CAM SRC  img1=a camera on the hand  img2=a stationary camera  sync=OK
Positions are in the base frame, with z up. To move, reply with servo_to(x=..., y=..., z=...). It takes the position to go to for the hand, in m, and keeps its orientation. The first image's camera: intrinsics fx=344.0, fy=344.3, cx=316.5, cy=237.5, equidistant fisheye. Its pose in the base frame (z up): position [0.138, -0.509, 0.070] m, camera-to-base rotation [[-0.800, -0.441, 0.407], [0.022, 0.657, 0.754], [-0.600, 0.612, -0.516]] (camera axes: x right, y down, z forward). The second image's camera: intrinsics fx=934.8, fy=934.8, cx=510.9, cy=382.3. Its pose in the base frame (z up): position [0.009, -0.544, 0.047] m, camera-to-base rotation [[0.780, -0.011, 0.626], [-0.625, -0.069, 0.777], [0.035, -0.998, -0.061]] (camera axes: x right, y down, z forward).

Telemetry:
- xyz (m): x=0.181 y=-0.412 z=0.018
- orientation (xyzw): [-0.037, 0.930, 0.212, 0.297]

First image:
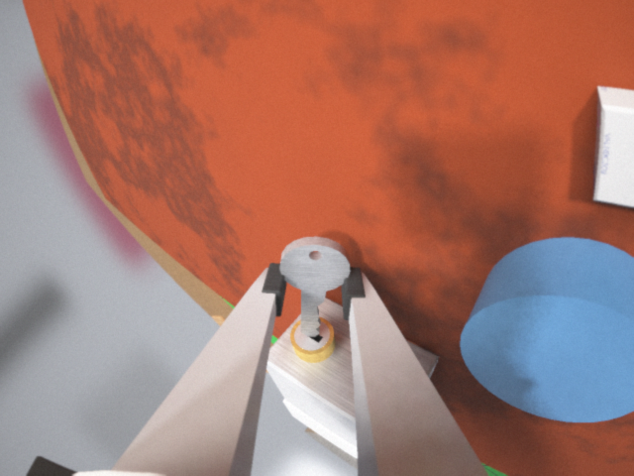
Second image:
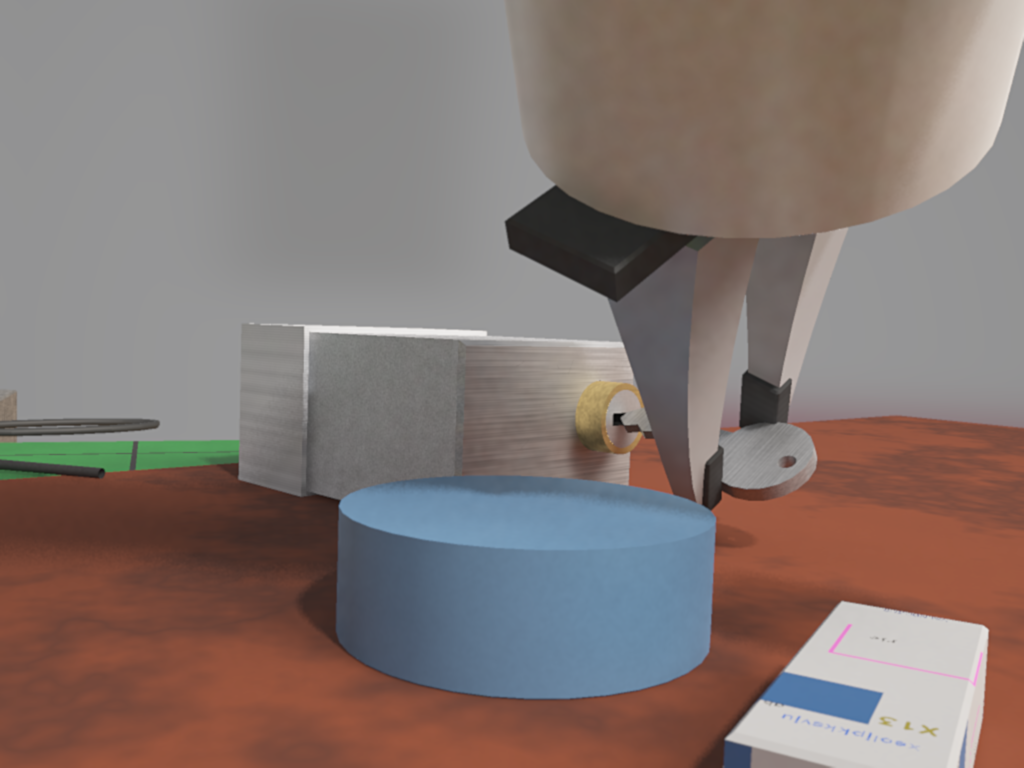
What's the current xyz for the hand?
x=0.181 y=-0.412 z=0.018
